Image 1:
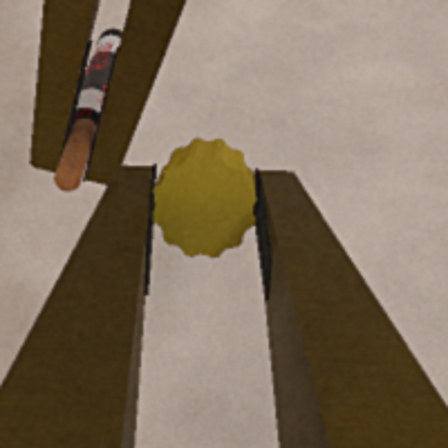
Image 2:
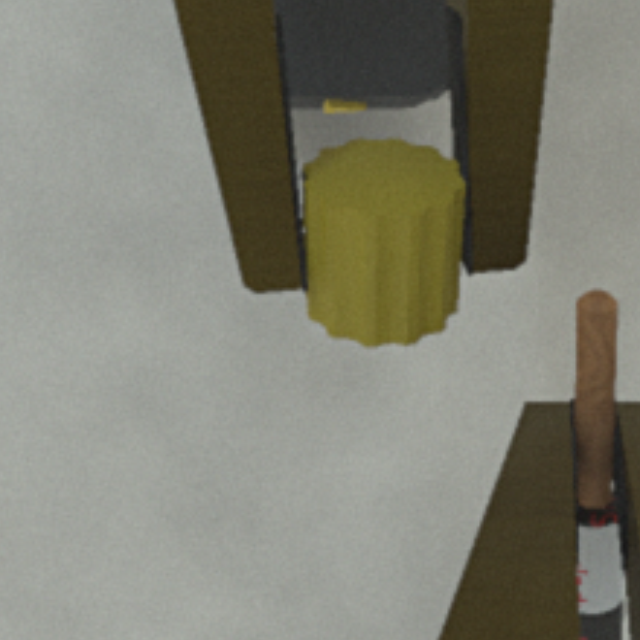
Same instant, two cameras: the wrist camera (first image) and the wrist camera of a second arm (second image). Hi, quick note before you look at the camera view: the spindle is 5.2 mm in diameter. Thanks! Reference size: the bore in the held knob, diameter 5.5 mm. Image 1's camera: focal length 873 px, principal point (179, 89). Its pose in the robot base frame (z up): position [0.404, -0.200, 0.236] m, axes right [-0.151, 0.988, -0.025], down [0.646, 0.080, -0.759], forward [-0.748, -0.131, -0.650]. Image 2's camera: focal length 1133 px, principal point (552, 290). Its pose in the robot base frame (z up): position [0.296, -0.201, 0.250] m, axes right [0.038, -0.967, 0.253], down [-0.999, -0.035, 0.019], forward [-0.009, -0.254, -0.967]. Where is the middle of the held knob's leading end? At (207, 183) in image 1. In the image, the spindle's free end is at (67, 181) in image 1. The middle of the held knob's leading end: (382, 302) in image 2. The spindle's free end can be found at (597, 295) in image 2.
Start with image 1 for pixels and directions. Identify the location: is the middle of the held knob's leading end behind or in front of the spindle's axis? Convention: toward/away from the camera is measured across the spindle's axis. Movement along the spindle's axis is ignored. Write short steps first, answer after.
Image 1: leading end at (207, 183), spindle at (67, 181)
Image 2: leading end at (382, 302), spindle at (597, 295)
Let g be the gap along the axis, d the offset away from image 1's camera, and s the offset to the right in image 1
s ≈ 26.2 mm
In image 1 it looks -7.5 mm out along the axis: 0.4 g + 0.9 d - 0.18 s = -7.5
In image 2 it looks -1.3 mm out along the axis: 0.89 g + 0.44 d - 0.07 s = -1.3
Solving: g = 2.7 mm, d = -4.3 mm
Answer: in front

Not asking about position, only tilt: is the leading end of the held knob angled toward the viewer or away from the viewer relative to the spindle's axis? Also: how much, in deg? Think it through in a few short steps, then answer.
Leading end at (207, 183)
10 mm back along its center line: (205, 197)
If it were straight, that would be at (208, 205)
The difference has a component of 7.6 px toward the viewer
At about 5.29 px/mm, that's 7.6 / 5.29 = 1.4 mm
Its tail end leans asin(1.4 / 10) = 8° that way, so its leading end points away from the viewer
Answer: away, 8 degrees

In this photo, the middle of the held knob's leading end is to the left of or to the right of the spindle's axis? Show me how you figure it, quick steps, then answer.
Leading end at (207, 183), spindle at (67, 181)
Gap along the axis ≈ 2.8 mm
Pushed straight on, it lands at (206, 178)
Its miss has a component of 138.0 px to the right
Scale that way ≈ 5.27 px/mm
Offset = 138.0 / 5.27 = 26.2 mm
Answer: right

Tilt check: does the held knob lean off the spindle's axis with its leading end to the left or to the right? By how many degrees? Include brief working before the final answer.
Leading end at (207, 183)
10 mm back along its center line: (205, 197)
If it were straight, that would be at (208, 205)
The difference has a component of 4.6 px to the left
At about 5.69 px/mm, that's 4.6 / 5.69 = 0.8 mm
Its tail end leans asin(0.8 / 10) = 5° that way, so its leading end points to the right
Answer: right, 5 degrees
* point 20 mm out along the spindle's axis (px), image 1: (51, 226)
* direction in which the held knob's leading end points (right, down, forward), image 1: [0.07, -0.13, 0.99]
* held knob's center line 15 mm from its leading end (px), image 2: (384, 190)
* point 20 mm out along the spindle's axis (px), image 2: (600, 141)
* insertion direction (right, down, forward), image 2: [0.00, 0.90, 0.44]
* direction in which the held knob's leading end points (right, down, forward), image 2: [-0.10, 0.82, 0.56]
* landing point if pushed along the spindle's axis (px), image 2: (383, 322)
